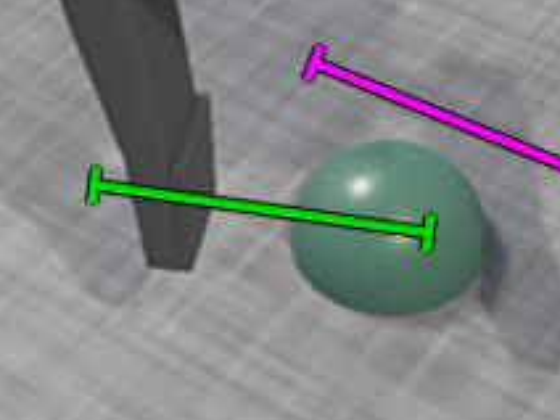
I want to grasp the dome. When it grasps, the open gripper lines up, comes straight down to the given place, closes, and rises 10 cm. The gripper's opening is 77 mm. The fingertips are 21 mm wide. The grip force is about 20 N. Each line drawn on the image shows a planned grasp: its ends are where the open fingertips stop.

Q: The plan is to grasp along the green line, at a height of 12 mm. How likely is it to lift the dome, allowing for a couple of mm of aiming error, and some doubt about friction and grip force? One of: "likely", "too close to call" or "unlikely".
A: unlikely
